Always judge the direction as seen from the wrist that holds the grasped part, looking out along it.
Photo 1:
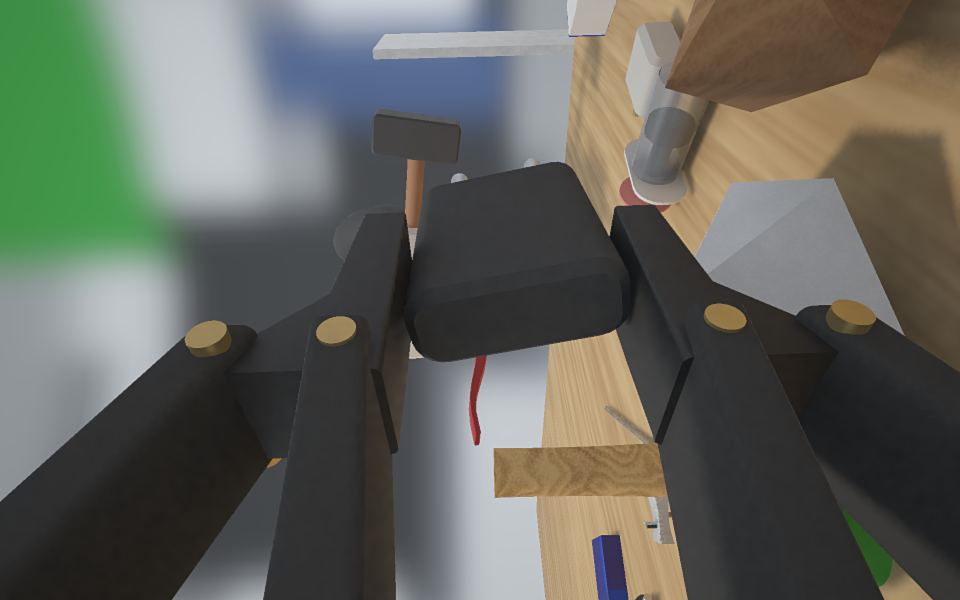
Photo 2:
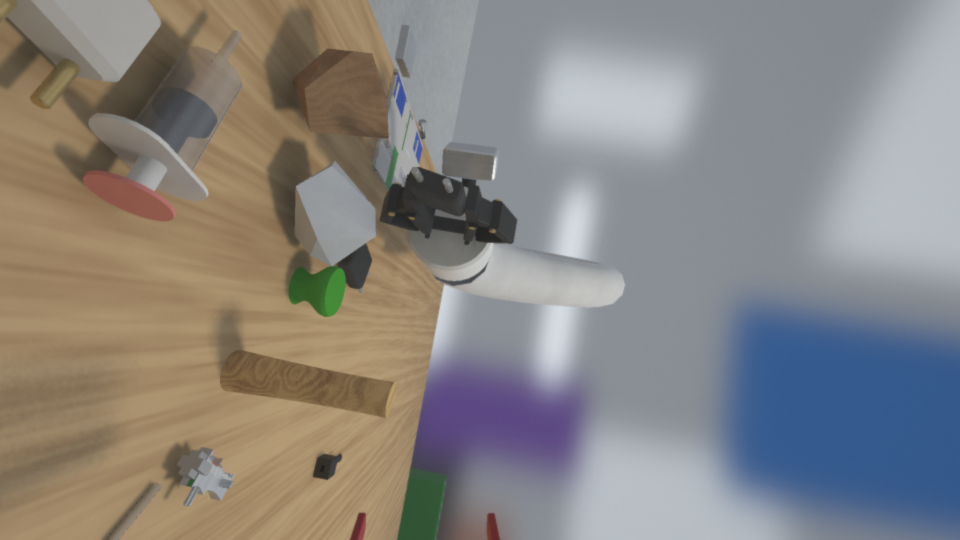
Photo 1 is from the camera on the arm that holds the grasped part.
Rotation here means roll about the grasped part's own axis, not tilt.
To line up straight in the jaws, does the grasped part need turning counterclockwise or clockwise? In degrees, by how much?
10.3° clockwise
